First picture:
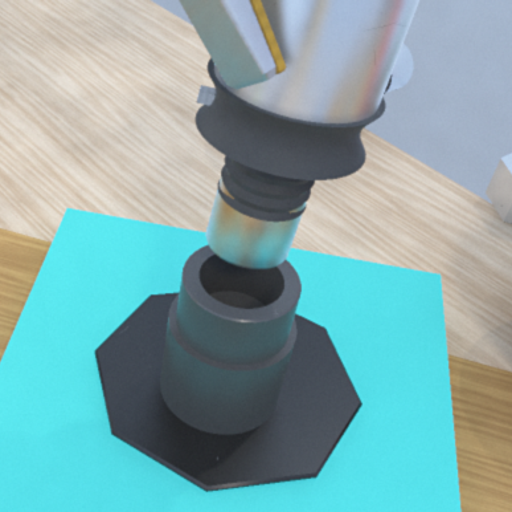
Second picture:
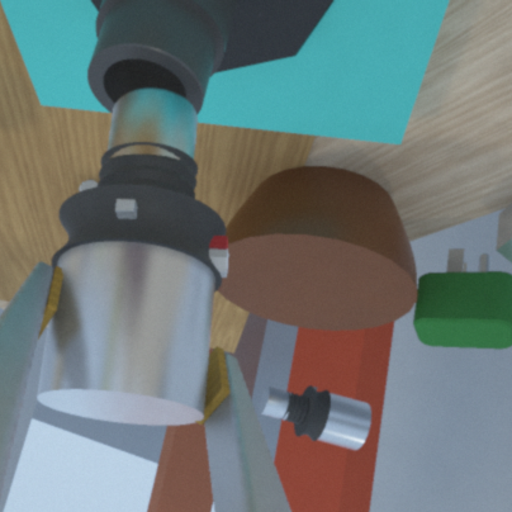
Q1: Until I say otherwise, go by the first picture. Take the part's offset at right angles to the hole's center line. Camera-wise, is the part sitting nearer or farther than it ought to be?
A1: farther
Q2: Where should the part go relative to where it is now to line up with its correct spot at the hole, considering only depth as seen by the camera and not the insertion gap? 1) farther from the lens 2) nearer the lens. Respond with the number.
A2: 2
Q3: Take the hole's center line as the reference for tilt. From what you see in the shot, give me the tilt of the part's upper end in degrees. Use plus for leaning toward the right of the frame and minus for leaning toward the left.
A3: 4.4°
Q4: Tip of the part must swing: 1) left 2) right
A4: 2
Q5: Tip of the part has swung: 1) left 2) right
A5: 1
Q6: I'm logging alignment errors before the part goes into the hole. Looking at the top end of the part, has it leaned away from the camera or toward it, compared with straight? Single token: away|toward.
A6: away
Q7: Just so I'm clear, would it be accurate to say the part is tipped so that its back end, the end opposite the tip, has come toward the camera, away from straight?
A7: No
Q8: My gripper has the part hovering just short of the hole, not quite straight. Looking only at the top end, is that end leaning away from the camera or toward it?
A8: Away from the camera.
